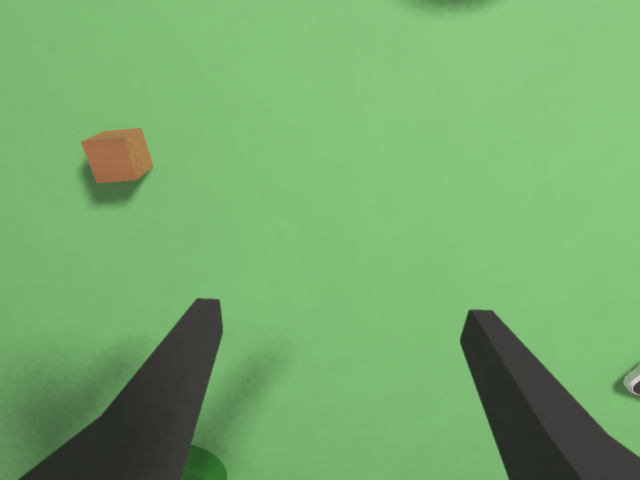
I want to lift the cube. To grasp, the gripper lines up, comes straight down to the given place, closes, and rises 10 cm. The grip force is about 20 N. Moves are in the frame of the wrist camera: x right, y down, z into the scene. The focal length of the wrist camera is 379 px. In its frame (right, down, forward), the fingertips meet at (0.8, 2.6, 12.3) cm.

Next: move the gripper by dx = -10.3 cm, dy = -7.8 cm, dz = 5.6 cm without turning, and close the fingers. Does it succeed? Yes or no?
Yes

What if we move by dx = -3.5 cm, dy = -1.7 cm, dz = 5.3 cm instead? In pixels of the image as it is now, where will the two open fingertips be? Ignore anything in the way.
(176, 255) and (346, 263)

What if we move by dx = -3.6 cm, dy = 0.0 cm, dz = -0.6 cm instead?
(100, 318) and (357, 329)

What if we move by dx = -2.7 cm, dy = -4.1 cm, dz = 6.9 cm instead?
(203, 207) and (358, 214)
